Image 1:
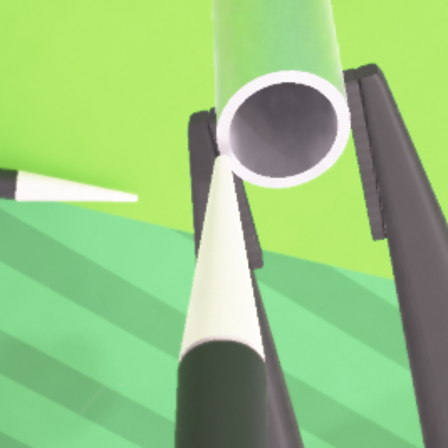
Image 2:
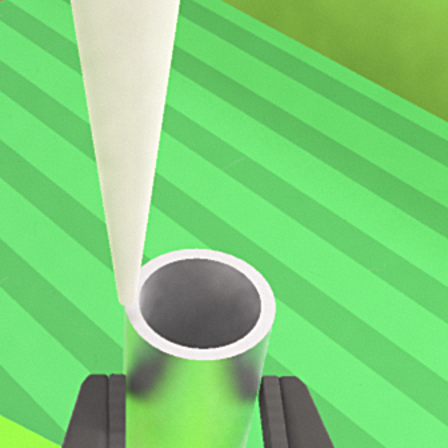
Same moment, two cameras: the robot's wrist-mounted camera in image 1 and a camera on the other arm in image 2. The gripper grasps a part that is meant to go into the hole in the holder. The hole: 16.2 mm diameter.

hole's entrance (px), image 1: (283, 131)
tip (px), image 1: (222, 161)
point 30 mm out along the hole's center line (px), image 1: (295, 255)
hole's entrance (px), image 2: (199, 301)
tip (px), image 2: (127, 299)
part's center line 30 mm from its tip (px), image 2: (125, 105)
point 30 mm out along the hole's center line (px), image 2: (223, 112)
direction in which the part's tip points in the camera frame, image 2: [0.04, 0.61, 0.79]
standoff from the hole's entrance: 1.6 mm
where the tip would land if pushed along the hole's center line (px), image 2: (126, 307)
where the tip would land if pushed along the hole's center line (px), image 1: (222, 155)
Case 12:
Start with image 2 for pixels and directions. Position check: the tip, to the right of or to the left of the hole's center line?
left
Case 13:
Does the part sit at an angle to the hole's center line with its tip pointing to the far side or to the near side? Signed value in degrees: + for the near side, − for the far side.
0.0
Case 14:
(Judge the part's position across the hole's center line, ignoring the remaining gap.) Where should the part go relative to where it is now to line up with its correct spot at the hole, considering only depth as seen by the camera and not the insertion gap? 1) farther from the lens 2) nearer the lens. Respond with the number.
1
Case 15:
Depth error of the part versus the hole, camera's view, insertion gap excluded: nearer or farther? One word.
nearer
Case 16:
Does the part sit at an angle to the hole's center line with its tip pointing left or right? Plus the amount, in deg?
right, 1.4°
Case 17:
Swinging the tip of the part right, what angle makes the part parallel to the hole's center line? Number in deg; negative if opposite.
-1.4
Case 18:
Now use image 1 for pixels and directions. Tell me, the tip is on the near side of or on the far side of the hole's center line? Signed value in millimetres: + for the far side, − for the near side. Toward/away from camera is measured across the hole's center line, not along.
+2.7
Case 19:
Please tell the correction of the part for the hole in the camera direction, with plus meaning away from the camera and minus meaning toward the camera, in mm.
-2.7 mm
